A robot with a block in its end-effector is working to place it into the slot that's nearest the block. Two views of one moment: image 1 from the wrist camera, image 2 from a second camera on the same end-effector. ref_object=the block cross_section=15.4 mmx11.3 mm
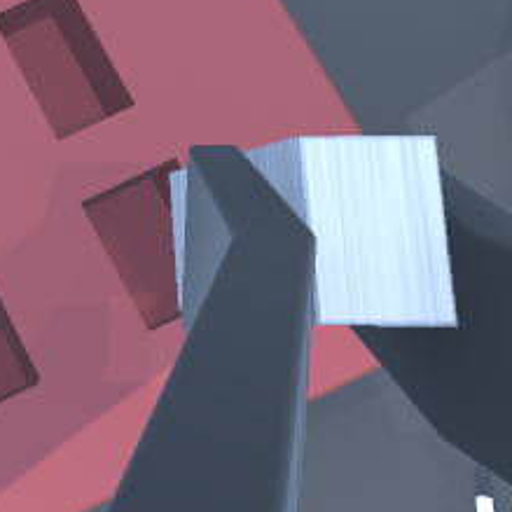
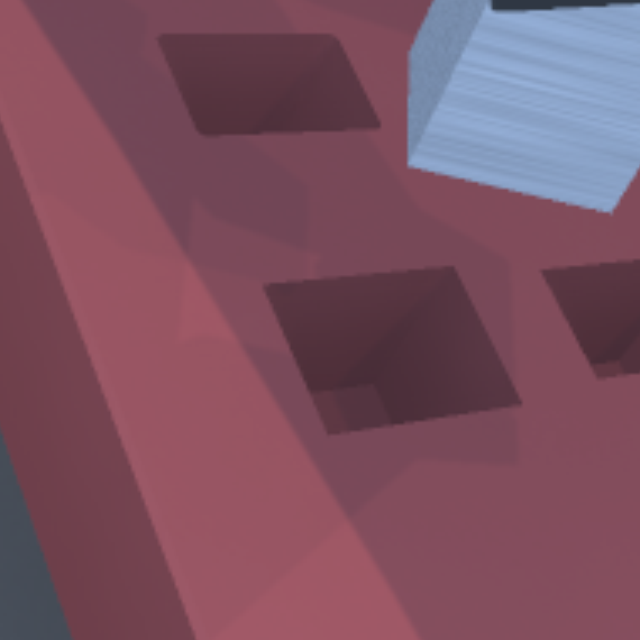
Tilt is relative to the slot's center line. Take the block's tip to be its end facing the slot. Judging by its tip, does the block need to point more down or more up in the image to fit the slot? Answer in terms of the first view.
down
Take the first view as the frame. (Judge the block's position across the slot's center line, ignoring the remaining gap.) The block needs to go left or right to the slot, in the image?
Left
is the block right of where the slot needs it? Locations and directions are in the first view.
yes
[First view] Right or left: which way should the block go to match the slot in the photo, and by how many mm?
Left, 1.3 mm
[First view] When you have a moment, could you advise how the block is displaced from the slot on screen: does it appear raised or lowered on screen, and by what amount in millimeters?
Lowered, 2.6 mm
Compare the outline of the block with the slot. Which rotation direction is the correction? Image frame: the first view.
Counterclockwise
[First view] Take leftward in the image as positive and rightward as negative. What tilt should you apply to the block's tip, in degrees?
-2°
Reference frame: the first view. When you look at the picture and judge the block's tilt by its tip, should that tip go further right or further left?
The tip should go further right.
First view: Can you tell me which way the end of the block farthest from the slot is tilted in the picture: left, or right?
Right
